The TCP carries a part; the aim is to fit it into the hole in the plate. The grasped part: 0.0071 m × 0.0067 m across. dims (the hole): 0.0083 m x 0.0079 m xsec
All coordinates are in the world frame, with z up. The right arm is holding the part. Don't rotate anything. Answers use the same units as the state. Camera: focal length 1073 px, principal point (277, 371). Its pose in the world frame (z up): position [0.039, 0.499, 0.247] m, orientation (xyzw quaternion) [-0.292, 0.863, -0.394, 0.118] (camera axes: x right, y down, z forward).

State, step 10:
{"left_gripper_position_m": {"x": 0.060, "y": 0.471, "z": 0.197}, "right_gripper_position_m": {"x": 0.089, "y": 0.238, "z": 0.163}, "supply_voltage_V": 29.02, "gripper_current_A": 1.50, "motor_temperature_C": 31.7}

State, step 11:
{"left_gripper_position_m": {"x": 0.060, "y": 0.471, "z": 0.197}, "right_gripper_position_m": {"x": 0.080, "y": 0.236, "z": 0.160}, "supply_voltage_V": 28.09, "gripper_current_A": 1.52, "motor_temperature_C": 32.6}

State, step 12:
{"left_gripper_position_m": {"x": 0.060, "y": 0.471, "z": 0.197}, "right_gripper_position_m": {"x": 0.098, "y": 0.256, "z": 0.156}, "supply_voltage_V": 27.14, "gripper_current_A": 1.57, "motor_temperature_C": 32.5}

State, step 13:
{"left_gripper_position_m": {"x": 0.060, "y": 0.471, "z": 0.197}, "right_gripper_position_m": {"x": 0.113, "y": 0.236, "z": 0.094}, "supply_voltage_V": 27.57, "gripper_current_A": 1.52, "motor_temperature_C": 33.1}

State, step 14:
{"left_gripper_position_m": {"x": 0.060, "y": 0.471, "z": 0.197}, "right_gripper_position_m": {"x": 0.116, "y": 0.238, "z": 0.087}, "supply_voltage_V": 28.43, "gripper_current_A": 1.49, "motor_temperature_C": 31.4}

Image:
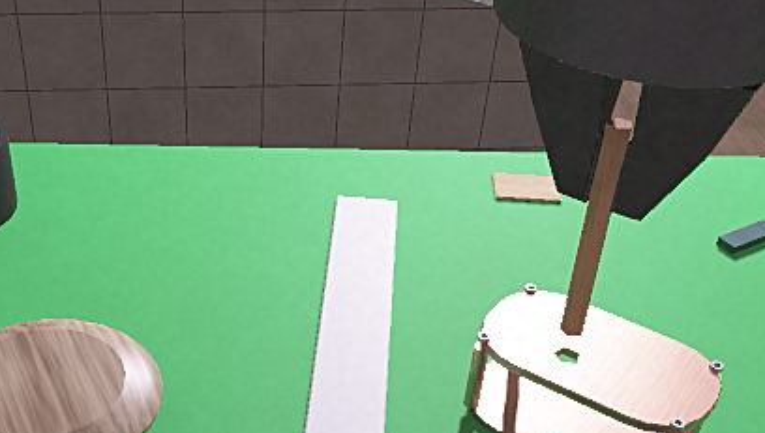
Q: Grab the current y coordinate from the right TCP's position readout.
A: 0.238 m

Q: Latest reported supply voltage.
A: 28.43 V

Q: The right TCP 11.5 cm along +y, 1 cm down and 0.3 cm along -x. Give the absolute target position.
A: {"x": 0.113, "y": 0.353, "z": 0.077}
